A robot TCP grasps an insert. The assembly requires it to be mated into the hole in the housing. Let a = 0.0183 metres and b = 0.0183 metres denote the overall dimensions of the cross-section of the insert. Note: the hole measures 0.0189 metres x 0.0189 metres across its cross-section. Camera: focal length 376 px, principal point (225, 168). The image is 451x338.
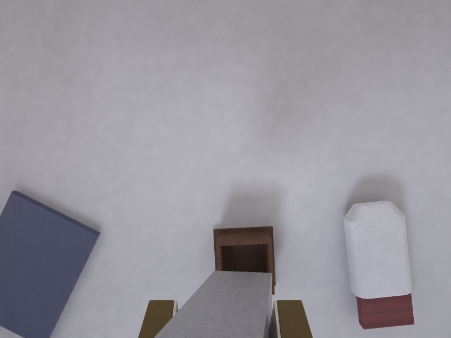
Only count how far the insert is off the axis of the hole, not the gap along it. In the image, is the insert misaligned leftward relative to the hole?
Yes
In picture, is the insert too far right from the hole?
No
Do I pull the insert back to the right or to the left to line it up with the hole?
right
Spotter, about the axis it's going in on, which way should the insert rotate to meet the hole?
Counterclockwise
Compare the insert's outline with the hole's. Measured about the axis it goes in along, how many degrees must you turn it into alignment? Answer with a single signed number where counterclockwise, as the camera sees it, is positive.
+3 degrees
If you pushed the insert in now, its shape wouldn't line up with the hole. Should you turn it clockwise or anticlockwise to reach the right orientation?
Turn it anticlockwise.
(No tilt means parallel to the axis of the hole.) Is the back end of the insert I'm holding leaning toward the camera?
Yes.
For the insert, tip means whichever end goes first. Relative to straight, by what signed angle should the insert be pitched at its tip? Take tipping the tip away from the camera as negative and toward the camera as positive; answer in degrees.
+6°
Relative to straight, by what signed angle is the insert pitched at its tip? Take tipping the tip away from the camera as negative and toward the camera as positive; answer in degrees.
-6°
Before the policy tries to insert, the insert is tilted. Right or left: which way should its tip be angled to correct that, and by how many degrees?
Left, 7 degrees
